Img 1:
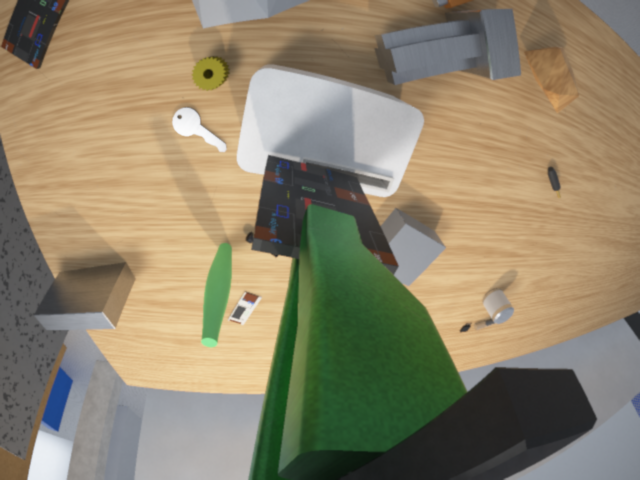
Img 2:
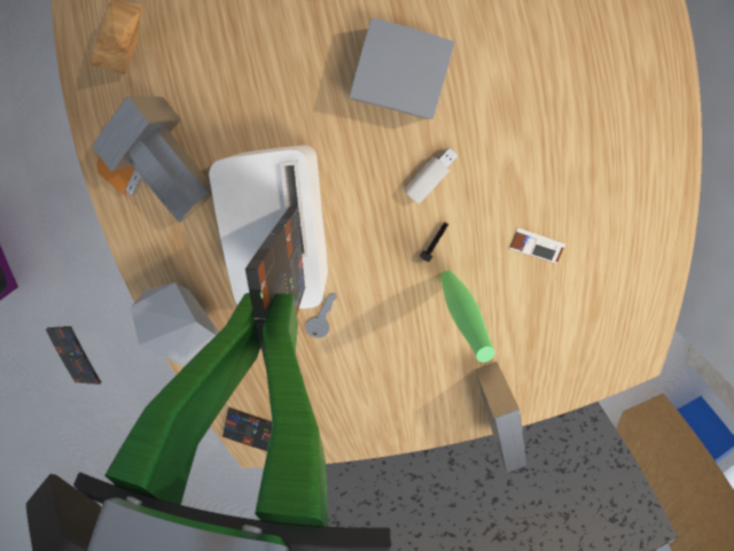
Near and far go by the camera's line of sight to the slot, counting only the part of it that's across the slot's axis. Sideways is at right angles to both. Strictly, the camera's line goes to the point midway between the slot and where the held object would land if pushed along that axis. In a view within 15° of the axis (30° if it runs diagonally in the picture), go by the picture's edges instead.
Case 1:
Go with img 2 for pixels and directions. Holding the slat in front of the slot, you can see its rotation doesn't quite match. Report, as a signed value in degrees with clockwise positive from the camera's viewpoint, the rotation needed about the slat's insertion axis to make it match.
-3 degrees
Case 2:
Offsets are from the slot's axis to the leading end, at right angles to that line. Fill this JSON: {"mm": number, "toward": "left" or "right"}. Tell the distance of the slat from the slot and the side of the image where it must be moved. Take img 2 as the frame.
{"mm": 13.6, "toward": "left"}
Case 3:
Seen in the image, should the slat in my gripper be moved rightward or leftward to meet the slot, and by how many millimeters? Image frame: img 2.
Leftward, 13.6 mm
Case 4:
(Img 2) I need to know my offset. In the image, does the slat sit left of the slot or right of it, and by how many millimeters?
Right of it, 13.6 mm
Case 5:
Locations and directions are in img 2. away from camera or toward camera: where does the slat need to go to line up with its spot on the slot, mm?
toward camera, 19.5 mm
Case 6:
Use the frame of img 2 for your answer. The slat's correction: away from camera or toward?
Toward the camera.
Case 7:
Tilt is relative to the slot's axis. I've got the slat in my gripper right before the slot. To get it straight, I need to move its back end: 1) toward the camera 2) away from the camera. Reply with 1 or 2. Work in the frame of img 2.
1
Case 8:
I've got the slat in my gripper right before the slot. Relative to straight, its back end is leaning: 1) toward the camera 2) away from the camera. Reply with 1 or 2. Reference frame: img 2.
2
